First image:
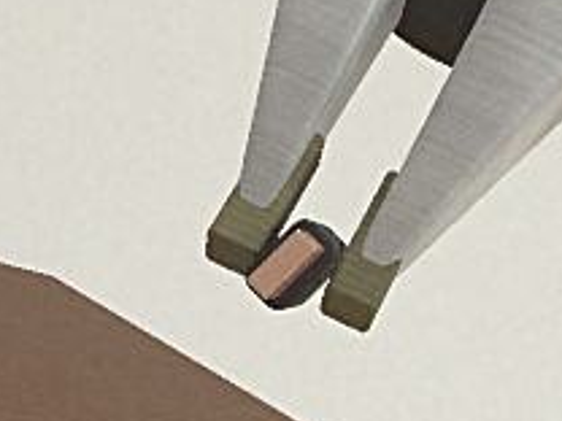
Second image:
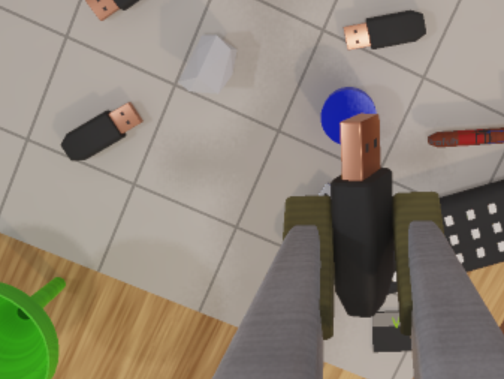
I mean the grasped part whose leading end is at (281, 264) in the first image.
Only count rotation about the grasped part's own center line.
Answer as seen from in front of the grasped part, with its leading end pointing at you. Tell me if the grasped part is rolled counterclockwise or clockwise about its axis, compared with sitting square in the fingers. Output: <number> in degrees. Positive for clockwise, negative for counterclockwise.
20
